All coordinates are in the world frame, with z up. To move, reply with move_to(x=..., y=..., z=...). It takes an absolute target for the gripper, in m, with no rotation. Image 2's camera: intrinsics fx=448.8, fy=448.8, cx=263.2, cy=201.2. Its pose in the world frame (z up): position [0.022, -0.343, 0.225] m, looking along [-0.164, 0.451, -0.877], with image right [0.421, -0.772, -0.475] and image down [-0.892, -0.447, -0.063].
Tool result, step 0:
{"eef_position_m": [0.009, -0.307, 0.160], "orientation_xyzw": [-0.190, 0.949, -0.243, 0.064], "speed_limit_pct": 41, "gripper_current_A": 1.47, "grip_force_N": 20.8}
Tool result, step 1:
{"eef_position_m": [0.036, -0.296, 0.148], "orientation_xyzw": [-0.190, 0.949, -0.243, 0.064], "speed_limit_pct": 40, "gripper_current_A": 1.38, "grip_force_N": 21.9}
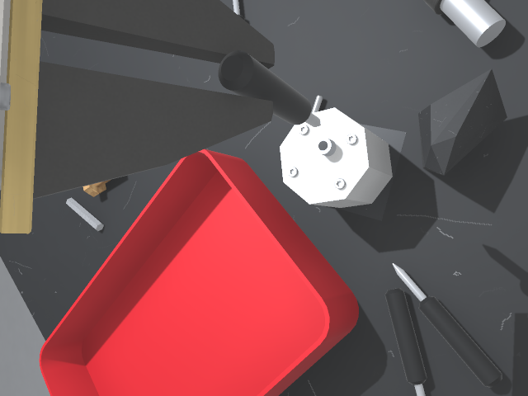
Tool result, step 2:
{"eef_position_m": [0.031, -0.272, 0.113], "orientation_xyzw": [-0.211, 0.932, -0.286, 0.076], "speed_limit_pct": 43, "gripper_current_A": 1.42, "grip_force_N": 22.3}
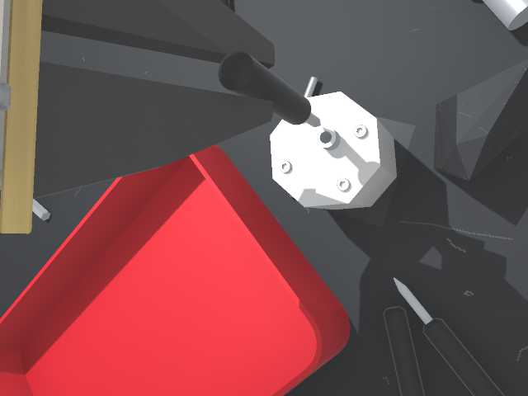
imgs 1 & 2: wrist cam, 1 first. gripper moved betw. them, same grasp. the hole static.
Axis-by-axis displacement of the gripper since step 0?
[0.022, 0.035, -0.047]
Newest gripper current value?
1.42 A
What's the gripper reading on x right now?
0.031 m
